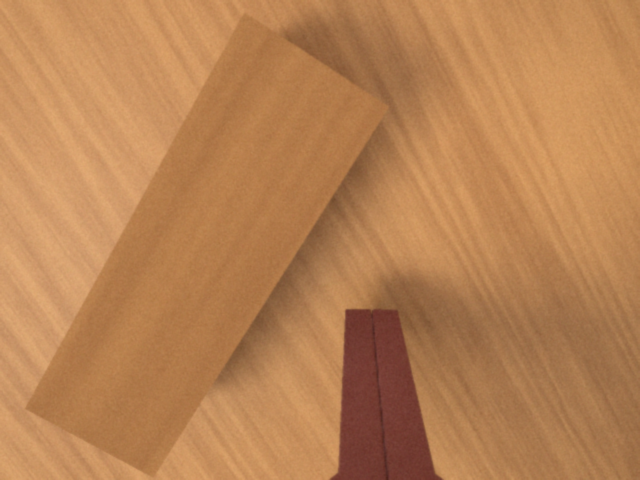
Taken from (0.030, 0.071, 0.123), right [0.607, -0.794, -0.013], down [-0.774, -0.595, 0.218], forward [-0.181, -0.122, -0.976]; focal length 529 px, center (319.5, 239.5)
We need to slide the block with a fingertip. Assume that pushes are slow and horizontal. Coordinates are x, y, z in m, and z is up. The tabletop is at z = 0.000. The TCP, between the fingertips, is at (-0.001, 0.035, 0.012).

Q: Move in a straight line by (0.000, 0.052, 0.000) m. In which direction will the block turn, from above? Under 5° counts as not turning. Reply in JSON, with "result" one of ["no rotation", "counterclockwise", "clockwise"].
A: {"result": "counterclockwise"}

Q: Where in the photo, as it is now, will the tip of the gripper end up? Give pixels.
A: (175, 197)

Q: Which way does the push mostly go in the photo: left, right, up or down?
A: left
